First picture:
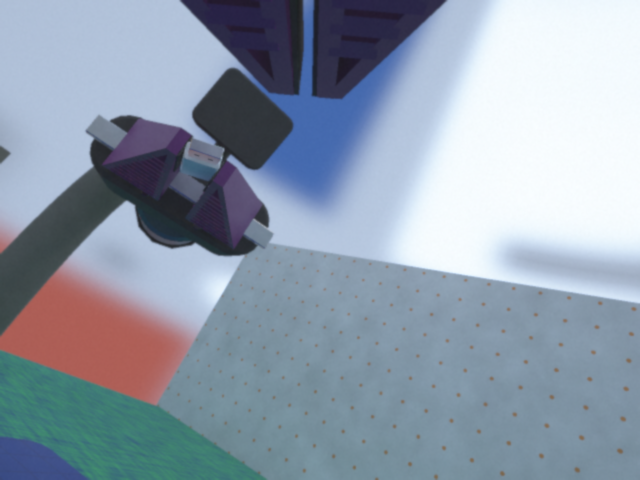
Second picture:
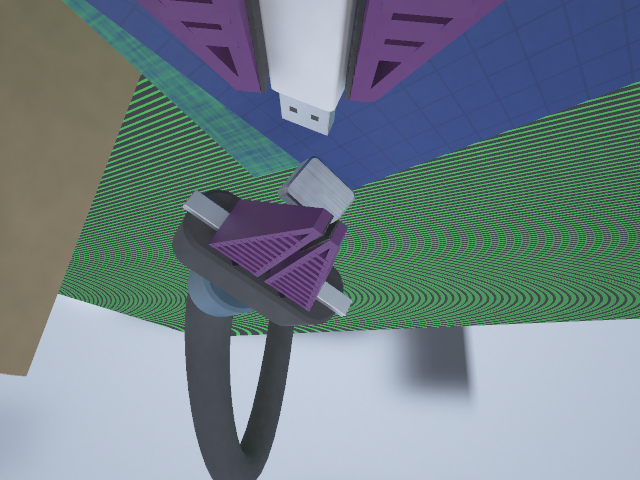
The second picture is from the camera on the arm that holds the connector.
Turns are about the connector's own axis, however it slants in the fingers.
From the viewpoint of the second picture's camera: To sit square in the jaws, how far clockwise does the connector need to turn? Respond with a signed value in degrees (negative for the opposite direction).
-18

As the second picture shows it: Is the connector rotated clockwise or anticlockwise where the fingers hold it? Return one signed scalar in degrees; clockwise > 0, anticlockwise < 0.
18
